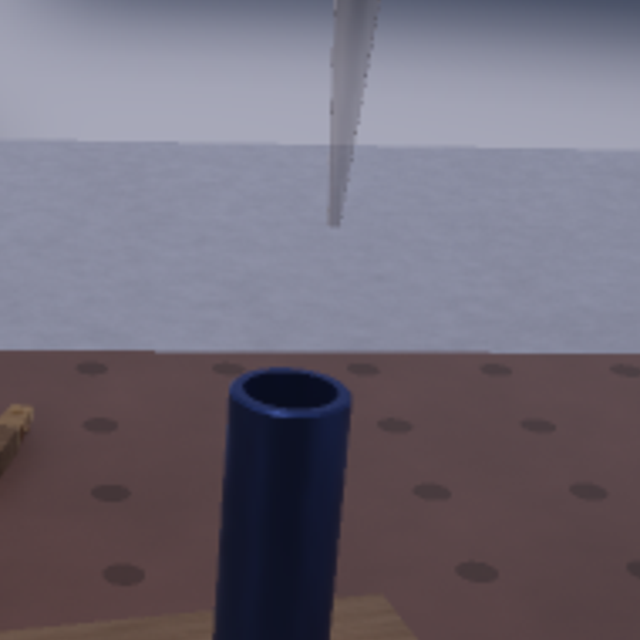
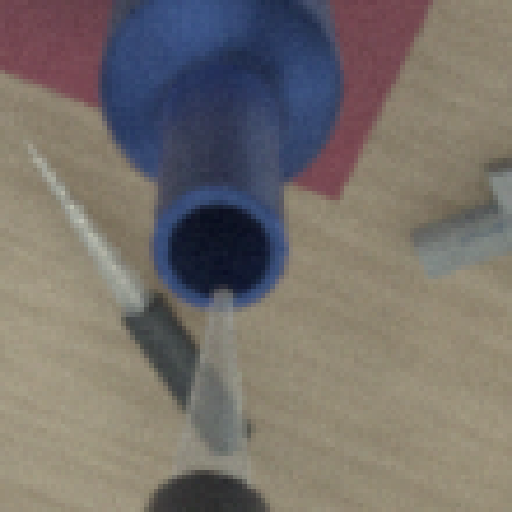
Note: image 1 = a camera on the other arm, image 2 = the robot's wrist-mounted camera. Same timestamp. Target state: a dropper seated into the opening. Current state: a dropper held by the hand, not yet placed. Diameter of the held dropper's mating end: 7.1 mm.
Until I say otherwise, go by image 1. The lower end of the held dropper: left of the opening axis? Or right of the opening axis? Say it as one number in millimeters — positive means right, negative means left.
+3.3
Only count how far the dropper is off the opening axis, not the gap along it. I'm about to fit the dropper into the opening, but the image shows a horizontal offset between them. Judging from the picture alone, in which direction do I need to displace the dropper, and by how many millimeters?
Left, 3.3 mm.
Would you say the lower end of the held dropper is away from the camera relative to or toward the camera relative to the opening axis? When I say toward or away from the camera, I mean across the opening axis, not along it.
toward
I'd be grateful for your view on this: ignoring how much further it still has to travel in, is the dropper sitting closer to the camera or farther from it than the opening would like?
closer
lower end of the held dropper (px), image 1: [333, 226]
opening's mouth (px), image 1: [290, 389]
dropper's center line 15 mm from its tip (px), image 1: [347, 92]
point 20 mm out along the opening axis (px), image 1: [303, 228]
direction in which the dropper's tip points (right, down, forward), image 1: [-0.06, 0.94, 0.34]
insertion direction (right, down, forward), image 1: [-0.04, 0.93, 0.36]
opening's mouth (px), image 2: [219, 251]
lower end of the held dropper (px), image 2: [222, 296]
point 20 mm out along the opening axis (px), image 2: [219, 333]
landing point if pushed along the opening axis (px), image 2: [222, 210]
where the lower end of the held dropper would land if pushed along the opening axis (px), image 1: [317, 403]
